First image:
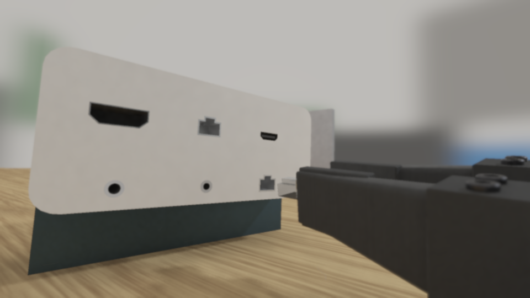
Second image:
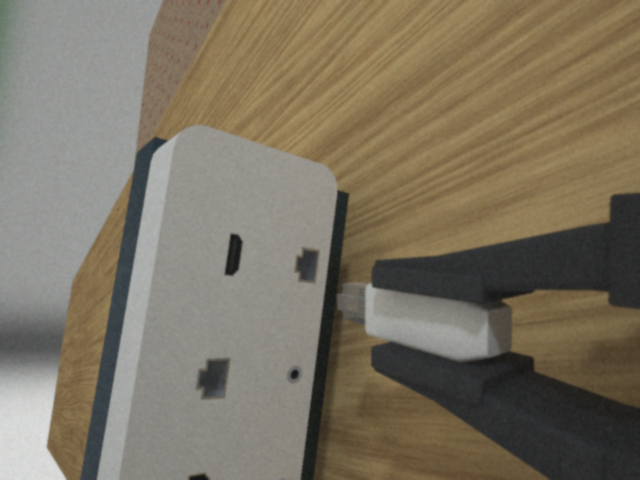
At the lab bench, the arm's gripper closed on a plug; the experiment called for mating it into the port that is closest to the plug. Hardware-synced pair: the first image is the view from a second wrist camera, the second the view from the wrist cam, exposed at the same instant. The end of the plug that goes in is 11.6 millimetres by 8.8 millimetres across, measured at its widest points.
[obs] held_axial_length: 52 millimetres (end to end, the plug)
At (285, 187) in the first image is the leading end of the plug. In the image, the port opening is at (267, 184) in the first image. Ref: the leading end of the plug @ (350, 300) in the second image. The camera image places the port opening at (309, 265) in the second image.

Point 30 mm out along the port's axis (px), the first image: (301, 189)
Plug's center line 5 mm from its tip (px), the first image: (292, 188)
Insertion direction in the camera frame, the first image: [-0.63, 0.04, 0.78]
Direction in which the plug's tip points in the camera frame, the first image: [-0.63, 0.04, 0.78]
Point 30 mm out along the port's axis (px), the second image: (359, 271)
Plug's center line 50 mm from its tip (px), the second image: (493, 329)
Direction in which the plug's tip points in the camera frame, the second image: [-0.59, -0.01, 0.81]
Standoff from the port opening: 27.9 mm
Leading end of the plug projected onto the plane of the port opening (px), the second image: (303, 290)
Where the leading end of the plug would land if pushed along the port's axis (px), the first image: (255, 183)
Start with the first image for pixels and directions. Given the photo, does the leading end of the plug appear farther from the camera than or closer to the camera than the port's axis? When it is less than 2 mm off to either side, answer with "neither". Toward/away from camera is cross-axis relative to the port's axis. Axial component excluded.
Closer
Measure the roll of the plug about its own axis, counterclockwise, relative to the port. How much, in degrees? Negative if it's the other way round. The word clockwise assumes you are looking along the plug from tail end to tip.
9
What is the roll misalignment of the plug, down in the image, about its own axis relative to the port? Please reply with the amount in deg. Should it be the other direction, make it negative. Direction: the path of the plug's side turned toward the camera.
9
